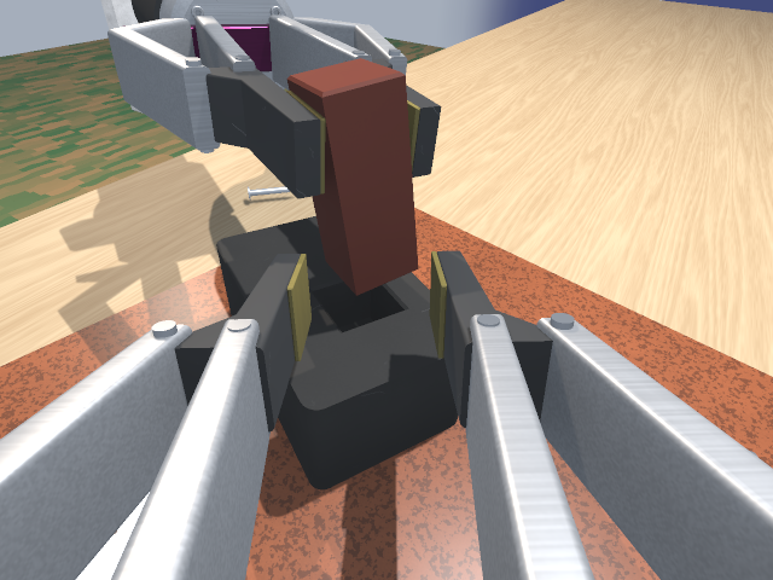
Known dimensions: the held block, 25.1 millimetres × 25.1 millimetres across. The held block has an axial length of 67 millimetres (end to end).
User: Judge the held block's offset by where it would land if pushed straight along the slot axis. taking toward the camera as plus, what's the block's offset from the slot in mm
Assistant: -2.5 mm
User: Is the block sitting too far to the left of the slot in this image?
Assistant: No
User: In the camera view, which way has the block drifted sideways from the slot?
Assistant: To the right
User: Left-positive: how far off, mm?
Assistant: -4.8 mm
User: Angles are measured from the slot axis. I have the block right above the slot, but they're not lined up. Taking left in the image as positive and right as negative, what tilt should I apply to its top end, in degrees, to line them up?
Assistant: -8°
